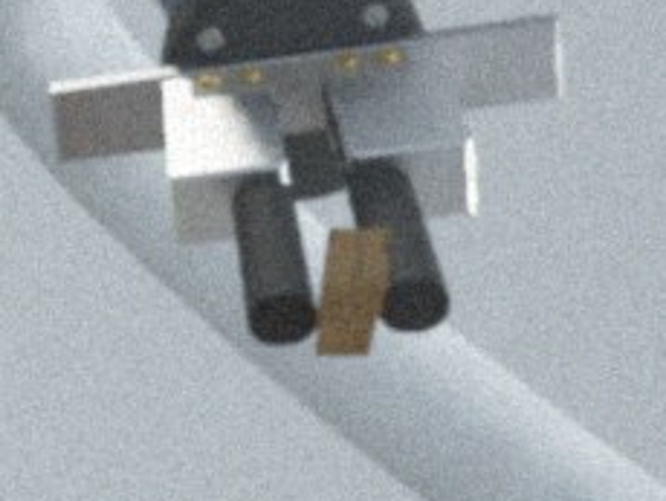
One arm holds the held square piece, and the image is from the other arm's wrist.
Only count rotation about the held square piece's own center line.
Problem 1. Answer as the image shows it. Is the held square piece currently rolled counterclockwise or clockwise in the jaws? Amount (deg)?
Clockwise, 7.1°
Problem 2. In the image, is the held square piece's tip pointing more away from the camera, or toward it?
Toward
